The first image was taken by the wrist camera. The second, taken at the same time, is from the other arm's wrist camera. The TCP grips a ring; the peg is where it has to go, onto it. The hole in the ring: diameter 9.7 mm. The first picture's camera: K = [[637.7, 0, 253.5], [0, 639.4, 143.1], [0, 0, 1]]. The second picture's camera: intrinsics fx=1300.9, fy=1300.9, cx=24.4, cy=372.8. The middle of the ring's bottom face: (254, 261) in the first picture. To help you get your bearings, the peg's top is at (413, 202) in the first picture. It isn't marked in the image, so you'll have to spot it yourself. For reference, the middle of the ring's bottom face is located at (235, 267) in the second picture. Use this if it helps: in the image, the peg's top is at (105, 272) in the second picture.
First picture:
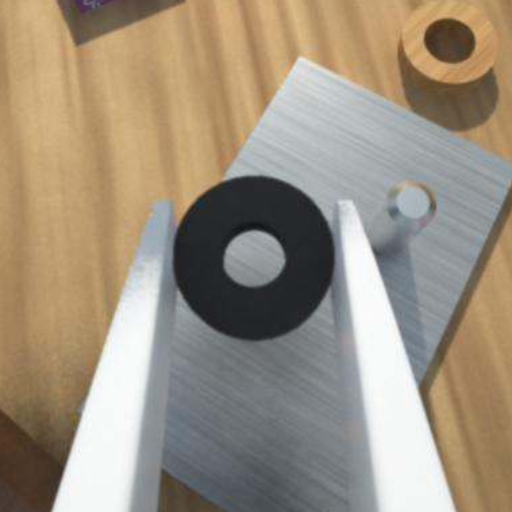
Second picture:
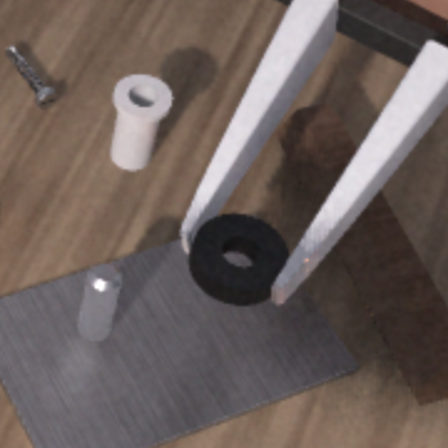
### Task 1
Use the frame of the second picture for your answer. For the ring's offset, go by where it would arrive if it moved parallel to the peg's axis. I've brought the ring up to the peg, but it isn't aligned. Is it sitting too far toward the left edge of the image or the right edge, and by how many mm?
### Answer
The right edge, 31.8 mm
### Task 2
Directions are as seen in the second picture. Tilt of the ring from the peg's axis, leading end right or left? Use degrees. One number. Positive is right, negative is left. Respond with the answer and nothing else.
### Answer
-0.7
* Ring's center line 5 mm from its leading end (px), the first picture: (253, 255)
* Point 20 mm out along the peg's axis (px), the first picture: (441, 167)
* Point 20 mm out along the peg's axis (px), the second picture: (115, 225)
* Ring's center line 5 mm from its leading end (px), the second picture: (239, 255)
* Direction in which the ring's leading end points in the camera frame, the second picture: [-0.09, 0.53, 0.84]
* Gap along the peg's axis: 12.7 mm
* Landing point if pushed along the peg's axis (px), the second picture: (225, 296)
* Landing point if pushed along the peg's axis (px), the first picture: (255, 274)
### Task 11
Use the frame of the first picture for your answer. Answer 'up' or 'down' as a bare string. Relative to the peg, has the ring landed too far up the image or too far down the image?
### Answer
down
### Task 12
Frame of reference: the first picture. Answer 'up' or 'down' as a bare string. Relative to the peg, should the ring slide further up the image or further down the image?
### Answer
up
